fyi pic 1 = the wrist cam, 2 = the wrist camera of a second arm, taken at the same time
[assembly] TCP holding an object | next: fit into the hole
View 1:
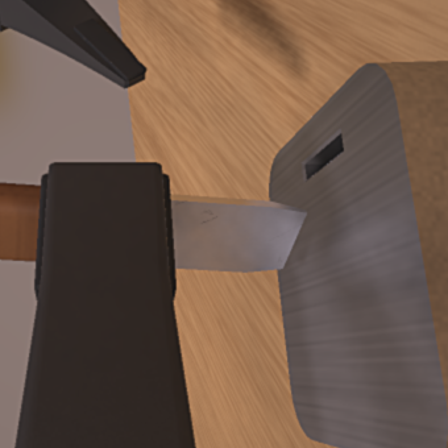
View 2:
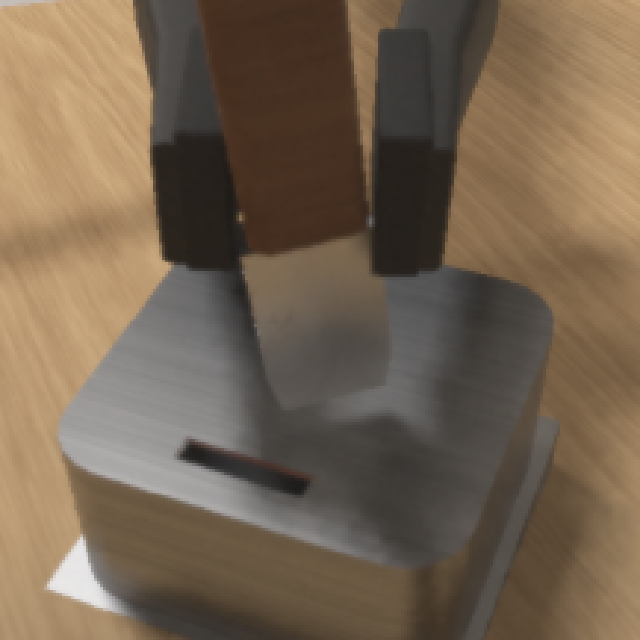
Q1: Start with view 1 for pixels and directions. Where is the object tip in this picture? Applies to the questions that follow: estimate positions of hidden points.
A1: x=293, y=240

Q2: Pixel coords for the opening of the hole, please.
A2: x=320, y=157

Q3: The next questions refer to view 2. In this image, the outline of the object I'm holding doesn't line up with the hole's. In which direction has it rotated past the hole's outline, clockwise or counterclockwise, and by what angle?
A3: Counterclockwise, 34°.

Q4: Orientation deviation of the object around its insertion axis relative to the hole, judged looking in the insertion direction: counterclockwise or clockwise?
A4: counterclockwise

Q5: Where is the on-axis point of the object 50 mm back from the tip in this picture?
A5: x=292, y=135

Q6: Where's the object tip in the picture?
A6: x=334, y=396

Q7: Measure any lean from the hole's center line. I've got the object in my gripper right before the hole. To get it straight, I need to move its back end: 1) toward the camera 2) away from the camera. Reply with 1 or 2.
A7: 2

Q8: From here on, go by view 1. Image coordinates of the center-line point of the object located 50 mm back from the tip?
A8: x=55, y=225

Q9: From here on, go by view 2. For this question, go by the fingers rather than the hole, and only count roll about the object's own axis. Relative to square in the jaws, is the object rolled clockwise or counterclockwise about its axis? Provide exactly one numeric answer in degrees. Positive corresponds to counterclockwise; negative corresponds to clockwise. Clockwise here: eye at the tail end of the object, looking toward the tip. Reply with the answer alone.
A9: 14

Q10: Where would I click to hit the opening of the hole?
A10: x=243, y=467

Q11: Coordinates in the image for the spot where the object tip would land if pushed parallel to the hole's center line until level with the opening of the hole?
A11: x=334, y=415

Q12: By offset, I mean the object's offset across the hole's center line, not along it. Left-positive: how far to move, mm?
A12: 14.5 mm

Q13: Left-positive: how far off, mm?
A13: -14.5 mm

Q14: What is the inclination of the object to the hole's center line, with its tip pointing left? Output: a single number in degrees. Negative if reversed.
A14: -6

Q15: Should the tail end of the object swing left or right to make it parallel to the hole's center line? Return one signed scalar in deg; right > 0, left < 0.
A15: 6

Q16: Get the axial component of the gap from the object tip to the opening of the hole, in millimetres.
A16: 4.5 mm

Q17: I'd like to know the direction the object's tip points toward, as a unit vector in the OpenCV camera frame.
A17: [0.14, 0.64, 0.75]

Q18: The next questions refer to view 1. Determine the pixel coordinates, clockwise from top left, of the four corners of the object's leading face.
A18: x=306, y=210, x=307, y=213, x=282, y=268, x=281, y=265

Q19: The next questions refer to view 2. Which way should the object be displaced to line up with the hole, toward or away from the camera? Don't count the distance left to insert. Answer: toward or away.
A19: toward

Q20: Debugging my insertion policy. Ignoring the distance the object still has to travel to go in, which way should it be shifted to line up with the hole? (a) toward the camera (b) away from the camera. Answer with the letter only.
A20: a

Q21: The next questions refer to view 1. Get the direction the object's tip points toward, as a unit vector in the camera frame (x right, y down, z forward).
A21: [0.99, 0.07, 0.11]

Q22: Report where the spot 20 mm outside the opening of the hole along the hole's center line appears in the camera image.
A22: x=223, y=161

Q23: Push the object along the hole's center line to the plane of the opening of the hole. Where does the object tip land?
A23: x=314, y=239

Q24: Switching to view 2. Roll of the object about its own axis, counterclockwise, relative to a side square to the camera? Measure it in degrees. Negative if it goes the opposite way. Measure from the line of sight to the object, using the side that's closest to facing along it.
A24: 6

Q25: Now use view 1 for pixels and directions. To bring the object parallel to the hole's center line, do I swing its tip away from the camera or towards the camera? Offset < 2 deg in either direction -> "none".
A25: towards

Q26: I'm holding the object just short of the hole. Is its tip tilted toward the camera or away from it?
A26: Away from the camera.
